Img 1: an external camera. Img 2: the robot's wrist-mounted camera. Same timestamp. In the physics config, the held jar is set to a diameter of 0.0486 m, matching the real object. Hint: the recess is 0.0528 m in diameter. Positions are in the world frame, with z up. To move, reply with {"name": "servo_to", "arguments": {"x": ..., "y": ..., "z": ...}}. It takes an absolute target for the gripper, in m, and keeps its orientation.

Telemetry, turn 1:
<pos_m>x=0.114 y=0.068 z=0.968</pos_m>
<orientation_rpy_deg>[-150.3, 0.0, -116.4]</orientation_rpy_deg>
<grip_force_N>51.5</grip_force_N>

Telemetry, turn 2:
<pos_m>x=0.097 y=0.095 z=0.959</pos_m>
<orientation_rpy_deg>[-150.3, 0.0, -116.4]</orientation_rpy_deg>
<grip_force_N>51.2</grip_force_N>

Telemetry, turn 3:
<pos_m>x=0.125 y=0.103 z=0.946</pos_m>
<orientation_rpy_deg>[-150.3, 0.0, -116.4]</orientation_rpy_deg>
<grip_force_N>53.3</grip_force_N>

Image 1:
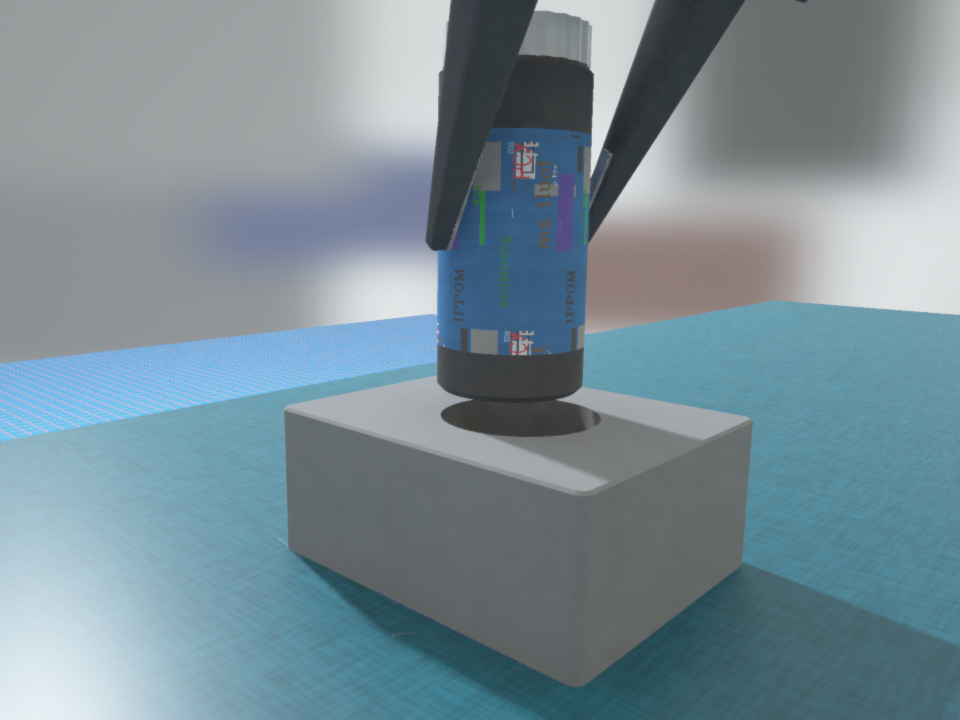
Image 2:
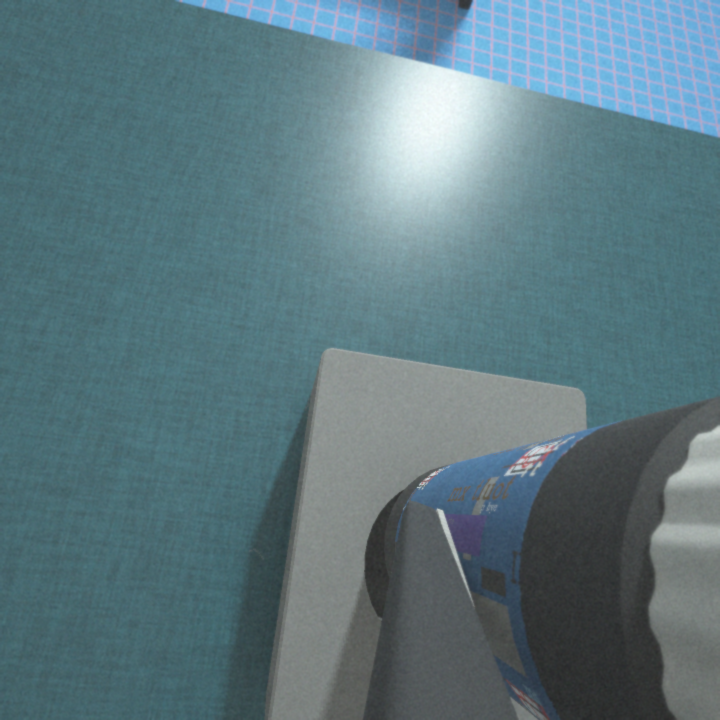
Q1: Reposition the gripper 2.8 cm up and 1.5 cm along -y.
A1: {"name": "servo_to", "arguments": {"x": 0.125, "y": 0.088, "z": 0.974}}
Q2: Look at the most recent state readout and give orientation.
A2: [-150.3, 0.0, -116.4]
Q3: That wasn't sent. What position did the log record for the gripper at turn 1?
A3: x=0.114 y=0.068 z=0.968
